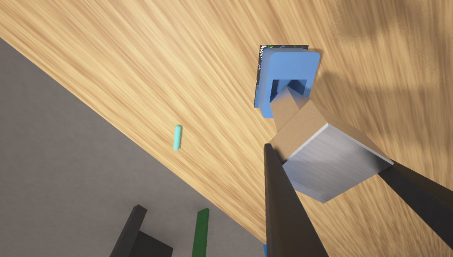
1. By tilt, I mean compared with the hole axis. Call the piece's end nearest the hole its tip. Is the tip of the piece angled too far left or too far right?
Too far right
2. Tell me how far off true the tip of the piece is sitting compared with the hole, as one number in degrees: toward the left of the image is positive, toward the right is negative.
-6°
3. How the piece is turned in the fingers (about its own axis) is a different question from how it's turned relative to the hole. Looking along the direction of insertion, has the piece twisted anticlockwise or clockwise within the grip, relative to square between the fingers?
clockwise
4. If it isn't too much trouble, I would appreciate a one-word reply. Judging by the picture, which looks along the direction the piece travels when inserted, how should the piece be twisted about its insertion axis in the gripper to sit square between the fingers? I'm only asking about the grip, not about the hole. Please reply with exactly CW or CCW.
CCW
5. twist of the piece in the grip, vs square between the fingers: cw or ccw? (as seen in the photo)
cw
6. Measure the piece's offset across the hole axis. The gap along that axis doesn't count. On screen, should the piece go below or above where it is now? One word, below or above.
above
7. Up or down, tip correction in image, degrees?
Down 3°
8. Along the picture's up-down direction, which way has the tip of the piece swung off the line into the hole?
Upward
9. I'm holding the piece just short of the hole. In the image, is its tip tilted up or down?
Up
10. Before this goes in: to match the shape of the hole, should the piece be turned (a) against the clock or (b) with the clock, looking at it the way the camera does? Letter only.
a
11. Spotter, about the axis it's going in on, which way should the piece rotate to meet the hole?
Counterclockwise
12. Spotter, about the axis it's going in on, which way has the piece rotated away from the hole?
Clockwise
